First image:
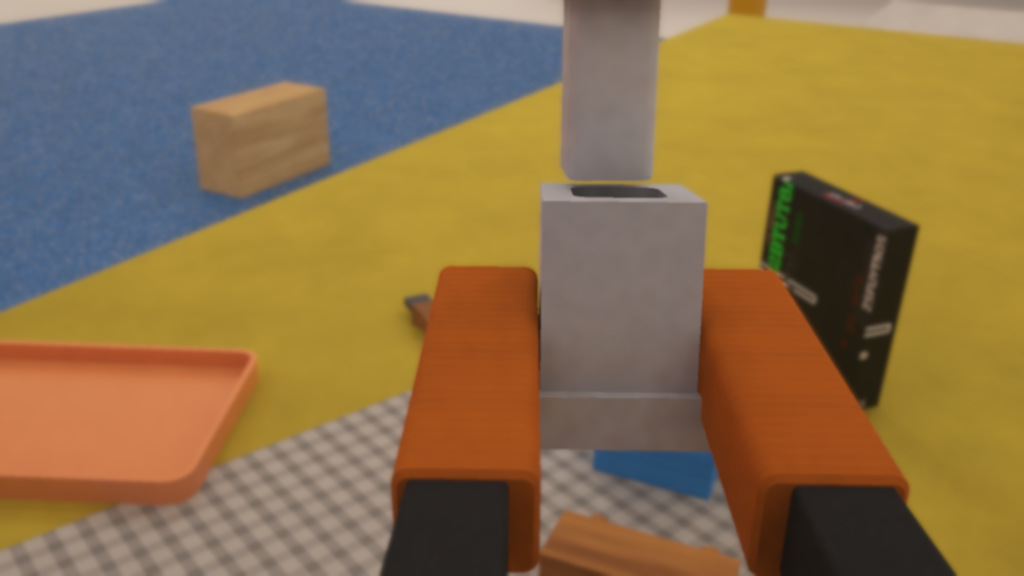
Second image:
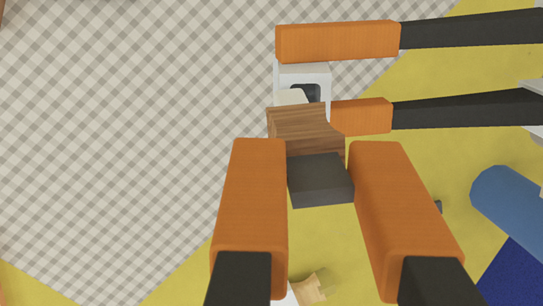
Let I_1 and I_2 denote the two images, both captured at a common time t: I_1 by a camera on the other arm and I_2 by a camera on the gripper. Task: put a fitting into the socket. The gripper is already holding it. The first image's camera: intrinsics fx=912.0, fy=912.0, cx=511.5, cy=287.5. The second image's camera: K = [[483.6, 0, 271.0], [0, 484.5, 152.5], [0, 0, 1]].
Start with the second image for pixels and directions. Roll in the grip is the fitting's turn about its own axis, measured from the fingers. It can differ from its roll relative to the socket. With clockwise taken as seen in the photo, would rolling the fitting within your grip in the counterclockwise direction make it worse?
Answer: Yes
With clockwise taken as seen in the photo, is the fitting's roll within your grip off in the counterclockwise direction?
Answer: Yes
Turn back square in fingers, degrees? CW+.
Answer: +5.7°
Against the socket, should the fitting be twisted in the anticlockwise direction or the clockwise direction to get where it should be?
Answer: clockwise
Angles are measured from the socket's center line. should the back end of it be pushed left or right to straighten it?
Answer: left
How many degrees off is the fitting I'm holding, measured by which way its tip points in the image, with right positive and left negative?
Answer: -4.1°
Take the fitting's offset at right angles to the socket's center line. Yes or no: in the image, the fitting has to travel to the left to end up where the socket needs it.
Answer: No
